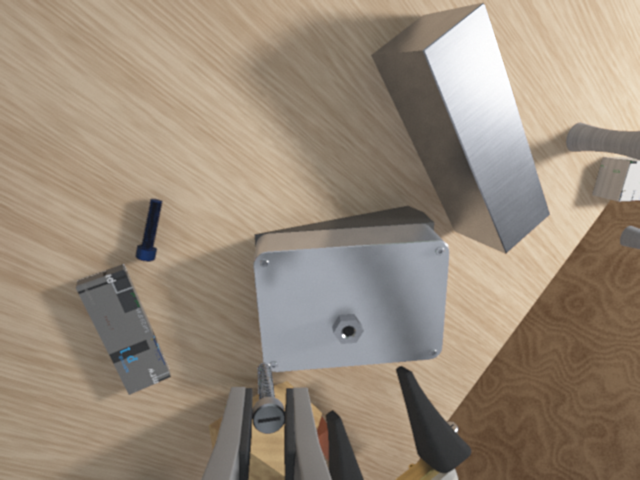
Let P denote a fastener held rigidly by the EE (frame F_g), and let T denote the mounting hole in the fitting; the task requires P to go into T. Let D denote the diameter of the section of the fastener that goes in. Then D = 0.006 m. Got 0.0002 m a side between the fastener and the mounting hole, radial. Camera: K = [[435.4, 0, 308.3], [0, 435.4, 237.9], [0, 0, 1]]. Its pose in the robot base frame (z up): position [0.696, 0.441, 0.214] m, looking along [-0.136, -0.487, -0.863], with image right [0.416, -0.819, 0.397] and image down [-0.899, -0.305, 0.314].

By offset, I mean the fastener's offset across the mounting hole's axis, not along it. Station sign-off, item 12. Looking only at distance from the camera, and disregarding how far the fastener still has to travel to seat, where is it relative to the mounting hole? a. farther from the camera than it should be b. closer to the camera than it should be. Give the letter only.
b
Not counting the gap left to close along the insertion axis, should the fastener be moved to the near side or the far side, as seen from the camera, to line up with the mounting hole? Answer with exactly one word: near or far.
far
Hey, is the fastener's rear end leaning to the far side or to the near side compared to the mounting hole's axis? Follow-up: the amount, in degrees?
near side, 10°
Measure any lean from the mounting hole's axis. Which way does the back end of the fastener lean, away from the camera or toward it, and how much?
Toward the camera, 10 degrees.
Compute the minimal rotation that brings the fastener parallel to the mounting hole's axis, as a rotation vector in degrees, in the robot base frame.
[1, -11, 4]
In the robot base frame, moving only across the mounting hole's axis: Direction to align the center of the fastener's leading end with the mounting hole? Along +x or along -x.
+x
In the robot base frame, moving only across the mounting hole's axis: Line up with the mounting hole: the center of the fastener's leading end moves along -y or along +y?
-y
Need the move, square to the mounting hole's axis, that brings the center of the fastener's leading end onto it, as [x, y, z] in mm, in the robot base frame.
[11.9, -38.0, 13.9]
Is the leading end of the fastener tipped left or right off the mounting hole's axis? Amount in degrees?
left, 6°
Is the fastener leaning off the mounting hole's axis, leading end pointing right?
no
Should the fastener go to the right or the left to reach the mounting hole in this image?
The right
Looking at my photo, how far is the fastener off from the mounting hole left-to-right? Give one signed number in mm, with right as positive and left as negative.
-40.8 mm
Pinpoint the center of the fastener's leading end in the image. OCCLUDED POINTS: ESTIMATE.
(264,368)
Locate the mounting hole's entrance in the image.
(348,332)
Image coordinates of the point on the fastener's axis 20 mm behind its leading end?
(266,393)
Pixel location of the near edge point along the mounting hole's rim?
(348,326)
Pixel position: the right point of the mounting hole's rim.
(354,331)
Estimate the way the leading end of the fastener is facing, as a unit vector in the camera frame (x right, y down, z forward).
[-0.14, -0.17, 0.97]
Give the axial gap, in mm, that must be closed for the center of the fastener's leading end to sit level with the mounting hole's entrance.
35.4 mm
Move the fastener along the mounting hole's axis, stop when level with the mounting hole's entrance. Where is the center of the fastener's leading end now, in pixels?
(266,323)
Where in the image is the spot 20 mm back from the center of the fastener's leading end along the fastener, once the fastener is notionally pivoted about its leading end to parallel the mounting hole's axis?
(262,402)
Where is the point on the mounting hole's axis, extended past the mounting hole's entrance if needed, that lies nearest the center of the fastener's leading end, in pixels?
(360,377)
